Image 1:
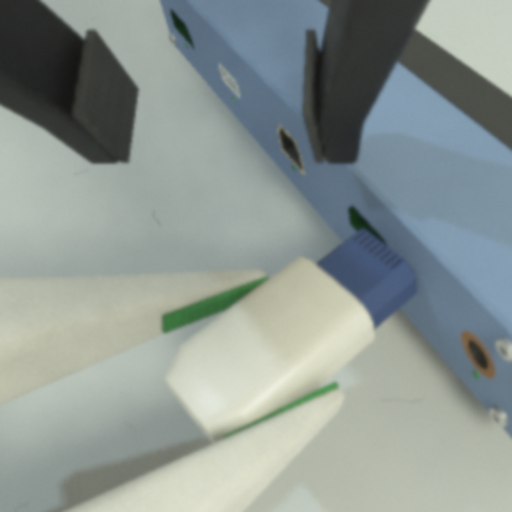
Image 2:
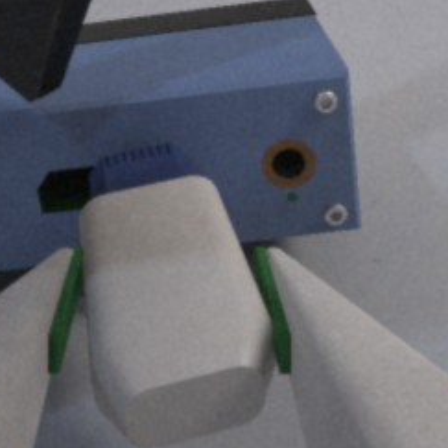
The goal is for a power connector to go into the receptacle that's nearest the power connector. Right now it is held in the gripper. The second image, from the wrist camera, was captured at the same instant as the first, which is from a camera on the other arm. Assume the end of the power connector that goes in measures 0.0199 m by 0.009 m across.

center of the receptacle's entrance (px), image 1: (369, 235)
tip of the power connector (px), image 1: (386, 256)
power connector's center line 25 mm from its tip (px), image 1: (302, 324)
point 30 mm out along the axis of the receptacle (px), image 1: (260, 293)
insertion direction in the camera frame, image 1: [0.83, -0.41, 0.38]
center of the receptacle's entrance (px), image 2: (87, 187)
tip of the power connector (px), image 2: (139, 168)
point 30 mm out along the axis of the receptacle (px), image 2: (64, 297)
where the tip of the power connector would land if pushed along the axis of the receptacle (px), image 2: (139, 161)
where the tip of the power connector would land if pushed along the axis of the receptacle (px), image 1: (395, 251)
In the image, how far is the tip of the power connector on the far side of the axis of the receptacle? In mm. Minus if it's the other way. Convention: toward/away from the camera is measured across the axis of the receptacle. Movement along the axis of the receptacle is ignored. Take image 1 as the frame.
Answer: -10.8
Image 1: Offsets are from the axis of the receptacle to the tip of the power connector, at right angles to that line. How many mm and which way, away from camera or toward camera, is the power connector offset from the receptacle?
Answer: 10.8 mm toward the camera.
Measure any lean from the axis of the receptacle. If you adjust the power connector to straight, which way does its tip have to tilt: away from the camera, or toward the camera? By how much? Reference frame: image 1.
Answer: Toward the camera, 5 degrees
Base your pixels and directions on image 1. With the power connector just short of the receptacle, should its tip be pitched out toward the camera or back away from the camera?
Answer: Out toward the camera
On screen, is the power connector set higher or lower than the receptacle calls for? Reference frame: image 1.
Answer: lower
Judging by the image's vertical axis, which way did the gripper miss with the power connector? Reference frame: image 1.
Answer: Down
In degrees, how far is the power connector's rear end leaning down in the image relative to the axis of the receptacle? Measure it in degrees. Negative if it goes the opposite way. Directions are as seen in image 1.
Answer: 9
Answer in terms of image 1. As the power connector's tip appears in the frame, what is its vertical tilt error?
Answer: Tip tilted up
